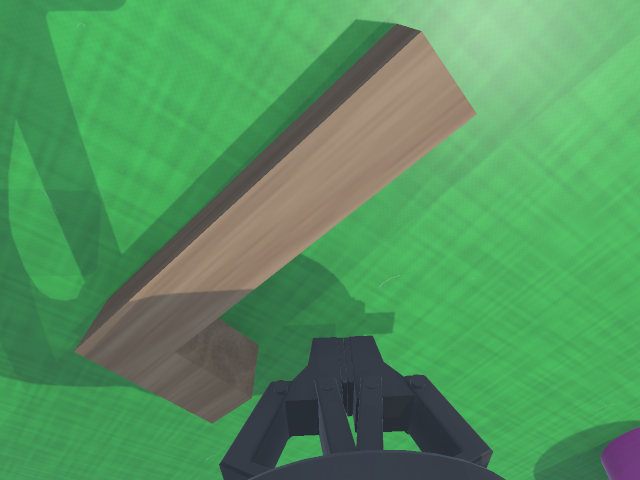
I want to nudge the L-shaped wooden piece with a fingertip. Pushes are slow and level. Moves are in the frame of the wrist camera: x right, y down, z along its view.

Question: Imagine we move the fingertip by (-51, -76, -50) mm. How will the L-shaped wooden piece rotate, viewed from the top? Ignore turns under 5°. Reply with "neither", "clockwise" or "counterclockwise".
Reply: counterclockwise

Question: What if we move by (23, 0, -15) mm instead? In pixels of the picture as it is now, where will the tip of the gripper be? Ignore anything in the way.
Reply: (411, 367)

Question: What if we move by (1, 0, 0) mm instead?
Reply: (344, 354)

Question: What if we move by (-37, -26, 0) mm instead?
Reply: (246, 288)

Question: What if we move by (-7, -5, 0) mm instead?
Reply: (325, 342)

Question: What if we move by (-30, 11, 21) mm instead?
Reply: (271, 364)
